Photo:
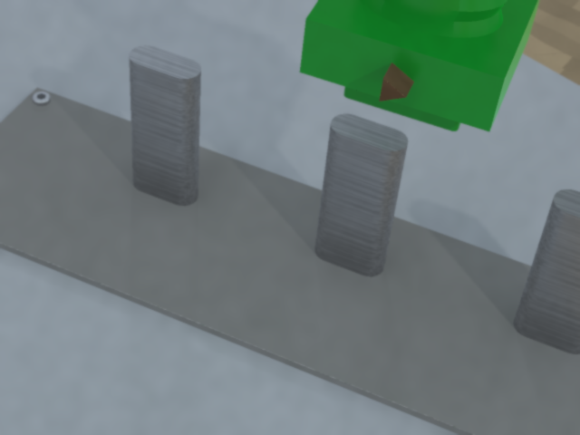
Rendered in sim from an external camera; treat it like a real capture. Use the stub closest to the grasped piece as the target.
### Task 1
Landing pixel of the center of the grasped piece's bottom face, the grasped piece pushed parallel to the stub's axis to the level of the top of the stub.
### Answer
(399, 147)
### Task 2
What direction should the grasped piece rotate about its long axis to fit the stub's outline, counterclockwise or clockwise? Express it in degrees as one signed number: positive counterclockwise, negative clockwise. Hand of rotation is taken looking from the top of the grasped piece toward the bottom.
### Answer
-3
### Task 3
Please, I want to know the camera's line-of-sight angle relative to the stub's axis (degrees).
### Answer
51°
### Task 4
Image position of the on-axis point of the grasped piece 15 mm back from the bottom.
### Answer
(419, 47)
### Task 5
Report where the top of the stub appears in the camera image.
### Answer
(369, 132)
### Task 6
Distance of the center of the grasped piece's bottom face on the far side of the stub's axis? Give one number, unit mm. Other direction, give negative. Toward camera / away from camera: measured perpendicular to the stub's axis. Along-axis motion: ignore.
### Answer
-4.3
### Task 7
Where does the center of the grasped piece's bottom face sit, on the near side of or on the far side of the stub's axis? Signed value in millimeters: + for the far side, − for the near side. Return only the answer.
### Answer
-4.3
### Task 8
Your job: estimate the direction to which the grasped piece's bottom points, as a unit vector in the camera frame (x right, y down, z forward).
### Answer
[-0.09, 0.69, 0.72]
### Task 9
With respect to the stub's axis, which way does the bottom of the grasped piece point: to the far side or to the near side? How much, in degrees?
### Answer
far side, 1°
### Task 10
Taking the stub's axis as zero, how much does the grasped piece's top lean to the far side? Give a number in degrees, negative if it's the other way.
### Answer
-1
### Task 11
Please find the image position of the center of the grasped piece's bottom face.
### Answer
(409, 94)
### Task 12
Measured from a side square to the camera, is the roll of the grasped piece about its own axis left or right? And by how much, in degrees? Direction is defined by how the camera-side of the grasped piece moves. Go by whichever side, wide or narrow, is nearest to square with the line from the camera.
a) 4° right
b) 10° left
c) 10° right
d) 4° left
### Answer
b
